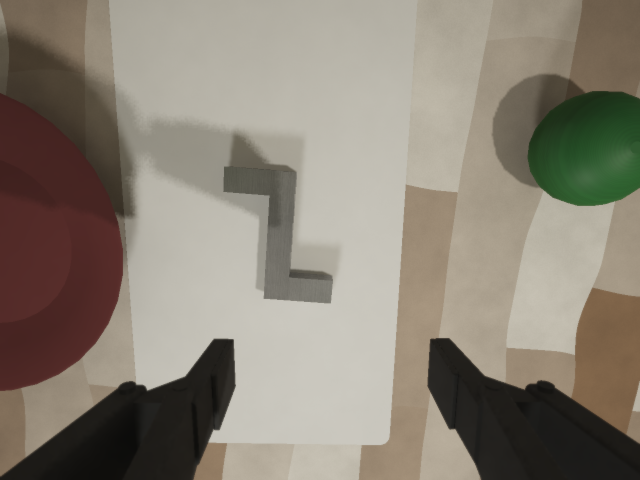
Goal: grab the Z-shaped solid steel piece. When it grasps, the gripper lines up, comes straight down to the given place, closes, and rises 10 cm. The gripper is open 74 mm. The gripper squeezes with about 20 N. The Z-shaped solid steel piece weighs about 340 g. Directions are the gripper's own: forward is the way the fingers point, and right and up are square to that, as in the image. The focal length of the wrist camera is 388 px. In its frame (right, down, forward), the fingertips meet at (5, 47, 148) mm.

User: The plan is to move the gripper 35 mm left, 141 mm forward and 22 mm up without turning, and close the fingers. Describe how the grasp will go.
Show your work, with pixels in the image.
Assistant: Open fingertips: (225, 238) and (327, 238)
Their height above the table: 17 mm
Way in: clear.
Between the pads: nothing. They close 2 mm short of it.
Answer: The fingers miss it, and close on air.

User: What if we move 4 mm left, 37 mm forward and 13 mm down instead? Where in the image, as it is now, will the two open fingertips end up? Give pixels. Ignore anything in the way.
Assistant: (242, 349) and (395, 349)

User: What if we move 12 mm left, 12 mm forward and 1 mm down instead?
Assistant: (212, 350) and (391, 350)

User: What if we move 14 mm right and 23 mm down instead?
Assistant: (273, 415) and (461, 415)
